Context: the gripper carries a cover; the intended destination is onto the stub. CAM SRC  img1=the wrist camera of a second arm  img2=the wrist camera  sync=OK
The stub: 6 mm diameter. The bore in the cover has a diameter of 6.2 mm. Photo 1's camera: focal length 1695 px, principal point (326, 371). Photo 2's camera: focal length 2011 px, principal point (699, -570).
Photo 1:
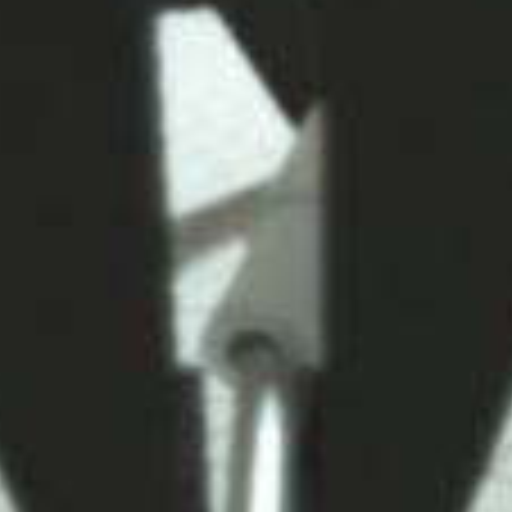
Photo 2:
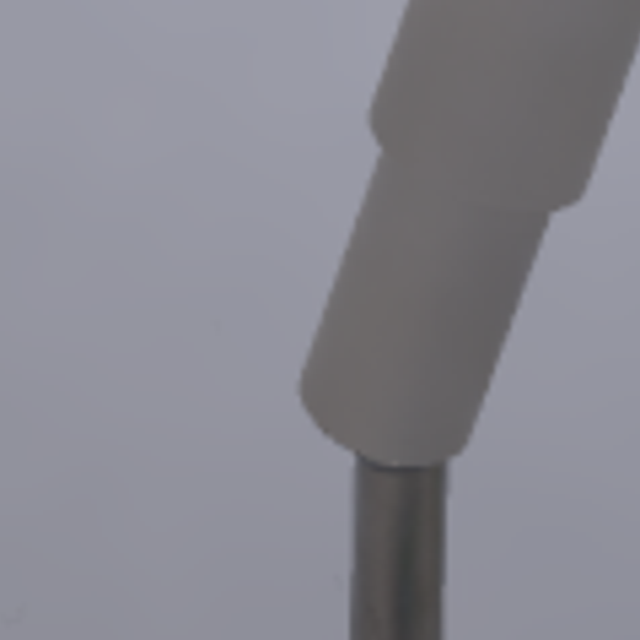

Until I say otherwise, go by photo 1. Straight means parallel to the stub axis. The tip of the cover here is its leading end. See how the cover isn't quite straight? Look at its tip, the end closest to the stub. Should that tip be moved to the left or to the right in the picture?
Right

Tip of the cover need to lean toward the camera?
Yes

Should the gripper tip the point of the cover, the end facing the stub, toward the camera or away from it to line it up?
Toward the camera

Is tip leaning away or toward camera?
away

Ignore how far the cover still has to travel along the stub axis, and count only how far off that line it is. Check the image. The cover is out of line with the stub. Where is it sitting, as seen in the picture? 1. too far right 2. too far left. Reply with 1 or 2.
2

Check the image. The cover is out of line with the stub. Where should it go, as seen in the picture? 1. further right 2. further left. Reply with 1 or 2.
1
